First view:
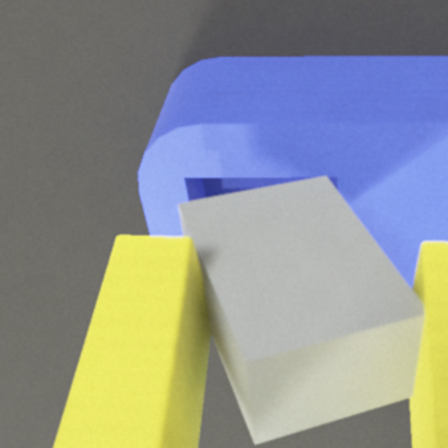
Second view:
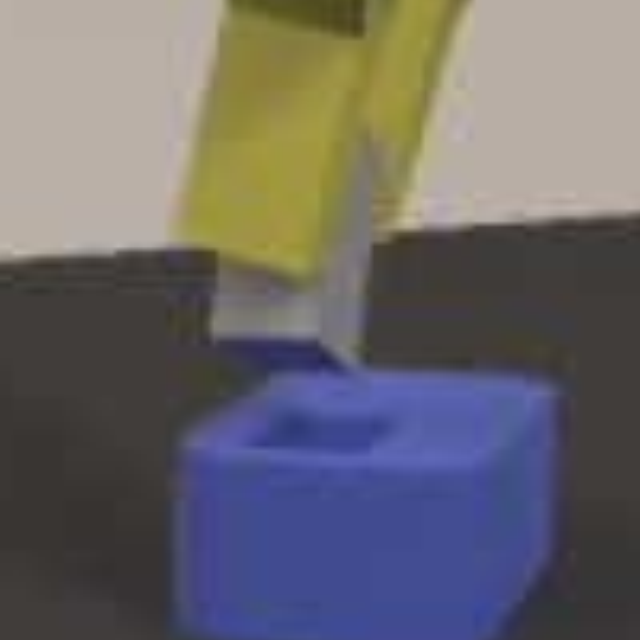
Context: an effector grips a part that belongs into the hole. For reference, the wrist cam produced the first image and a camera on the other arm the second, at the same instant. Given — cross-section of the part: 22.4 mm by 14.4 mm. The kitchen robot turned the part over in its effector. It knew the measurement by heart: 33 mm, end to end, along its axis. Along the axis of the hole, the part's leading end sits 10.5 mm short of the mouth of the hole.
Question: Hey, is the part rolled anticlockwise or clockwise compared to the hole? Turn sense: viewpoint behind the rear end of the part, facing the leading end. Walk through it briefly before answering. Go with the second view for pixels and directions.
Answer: Across its leading end, its midline runs from [234, 353] to [336, 357]
Matched to the hole, that would run from [233, 353] to [337, 357]
So it's rolled about 2° clockwise
Answer: Clockwise

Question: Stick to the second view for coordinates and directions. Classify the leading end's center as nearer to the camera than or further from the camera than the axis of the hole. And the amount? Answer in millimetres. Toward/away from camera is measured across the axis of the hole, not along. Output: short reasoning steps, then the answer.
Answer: The second view: leading end at [285, 355], hole at [322, 432]
The first view: leading end at [257, 230], hole at [265, 220]
Let g be the gap along the axis, d the offset away from the second view's camera, and s the offset to the right in the second view
s ≈ -5.2 mm
In the second view it looks 10.6 mm out along the axis: 0.98 g + 0.2 d = 10.6
In the first view it looks -1.0 mm across the axis (right is positive): 0.91 d + 0.42 s = -1.0
Solving: g = 10.6 mm, d = 1.3 mm
Answer: Further, 1.3 mm

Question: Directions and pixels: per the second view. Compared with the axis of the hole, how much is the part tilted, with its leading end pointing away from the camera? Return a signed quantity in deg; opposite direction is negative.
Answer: -21
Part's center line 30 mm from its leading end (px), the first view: [330, 361]
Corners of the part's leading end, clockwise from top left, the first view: [177, 203], [326, 175], [325, 253], [191, 283]
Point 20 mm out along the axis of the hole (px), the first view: [255, 298]
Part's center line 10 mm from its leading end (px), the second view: [292, 284]
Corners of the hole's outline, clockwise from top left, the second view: [238, 446], [286, 413], [403, 420], [362, 454]
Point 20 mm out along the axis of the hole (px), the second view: [325, 288]
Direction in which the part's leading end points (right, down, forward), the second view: [-0.14, 0.98, -0.14]
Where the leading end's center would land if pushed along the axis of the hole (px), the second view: [283, 430]
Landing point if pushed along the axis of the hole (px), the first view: [262, 192]
